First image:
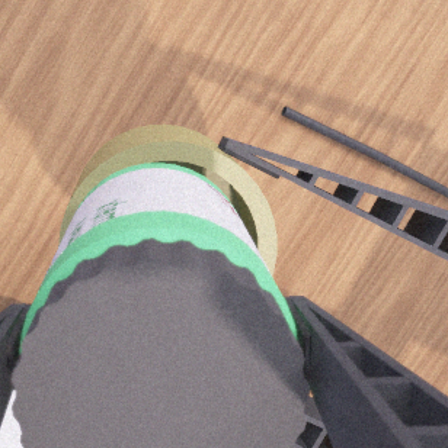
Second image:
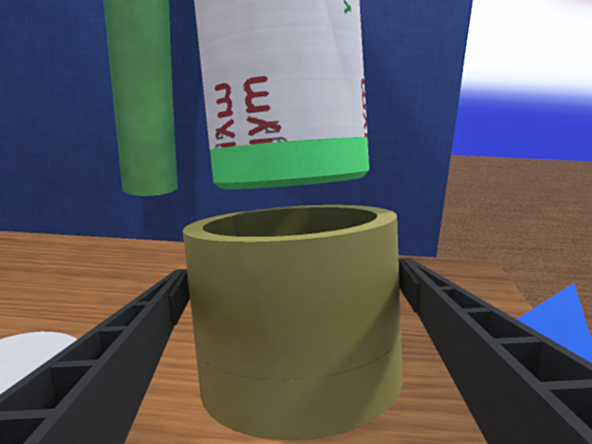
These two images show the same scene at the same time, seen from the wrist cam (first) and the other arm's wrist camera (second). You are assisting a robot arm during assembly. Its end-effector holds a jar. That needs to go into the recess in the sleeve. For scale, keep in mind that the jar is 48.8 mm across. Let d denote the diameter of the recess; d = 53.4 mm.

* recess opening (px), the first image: (168, 250)
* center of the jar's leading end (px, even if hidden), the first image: (155, 248)
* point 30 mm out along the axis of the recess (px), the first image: (174, 281)
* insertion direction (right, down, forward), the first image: [-0.03, -0.23, 0.97]
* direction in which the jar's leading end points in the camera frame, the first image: [0.00, -0.23, 0.97]
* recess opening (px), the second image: (290, 219)
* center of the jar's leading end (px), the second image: (291, 181)
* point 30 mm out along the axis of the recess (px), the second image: (283, 120)
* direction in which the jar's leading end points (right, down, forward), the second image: [0.08, 0.99, 0.13]
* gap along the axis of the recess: 11 mm
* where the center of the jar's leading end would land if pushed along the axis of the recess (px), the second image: (294, 216)
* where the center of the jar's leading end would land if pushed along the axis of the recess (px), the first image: (154, 238)

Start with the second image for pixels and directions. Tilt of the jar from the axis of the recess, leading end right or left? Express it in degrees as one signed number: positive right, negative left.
1

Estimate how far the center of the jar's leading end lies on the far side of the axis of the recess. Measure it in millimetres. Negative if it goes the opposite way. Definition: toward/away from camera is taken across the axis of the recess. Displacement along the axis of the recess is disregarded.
5

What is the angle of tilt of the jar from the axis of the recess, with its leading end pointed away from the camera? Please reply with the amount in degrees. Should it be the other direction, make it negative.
-1
